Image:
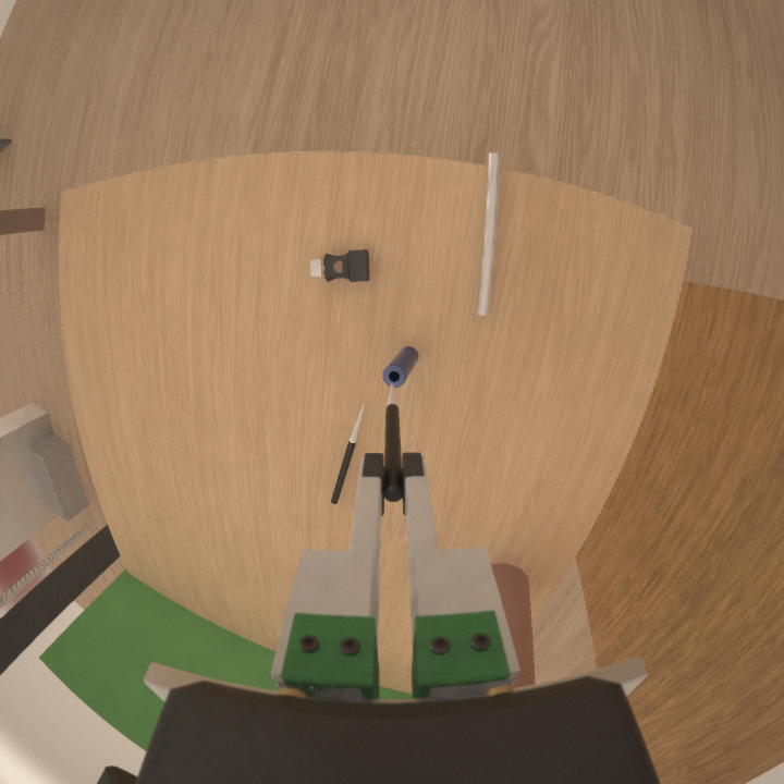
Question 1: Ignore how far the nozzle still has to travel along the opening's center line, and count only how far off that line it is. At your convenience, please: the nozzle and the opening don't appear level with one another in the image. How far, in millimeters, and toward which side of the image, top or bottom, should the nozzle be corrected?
Toward the top, 2.4 mm
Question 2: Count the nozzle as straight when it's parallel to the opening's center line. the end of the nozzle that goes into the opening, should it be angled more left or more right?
right
